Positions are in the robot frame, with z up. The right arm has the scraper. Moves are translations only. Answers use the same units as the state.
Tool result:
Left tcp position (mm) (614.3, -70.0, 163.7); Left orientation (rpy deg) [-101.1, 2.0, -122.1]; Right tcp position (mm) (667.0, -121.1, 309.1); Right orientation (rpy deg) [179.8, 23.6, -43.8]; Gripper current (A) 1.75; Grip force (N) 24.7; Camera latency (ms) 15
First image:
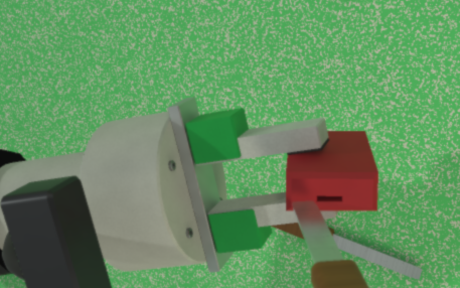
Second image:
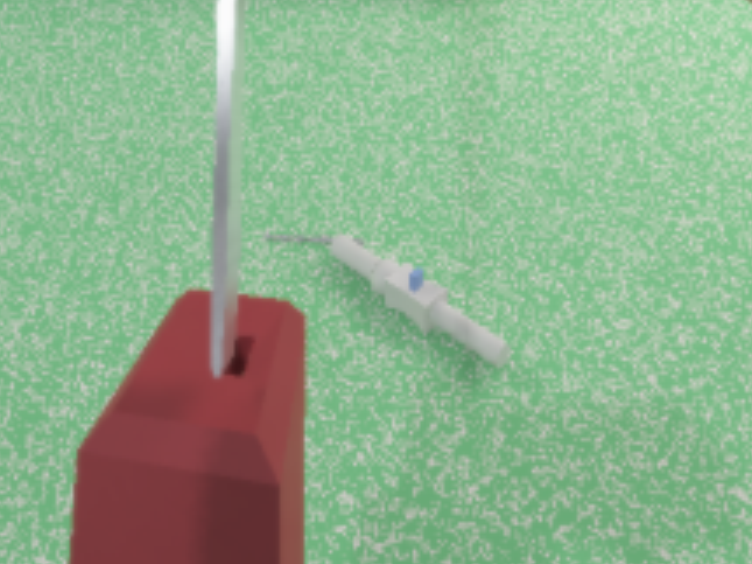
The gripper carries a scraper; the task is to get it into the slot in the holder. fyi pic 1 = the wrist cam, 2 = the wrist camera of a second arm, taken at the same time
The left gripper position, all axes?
(614.3, -70.0, 163.7)

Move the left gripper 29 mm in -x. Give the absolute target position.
(585.3, -70.0, 163.7)
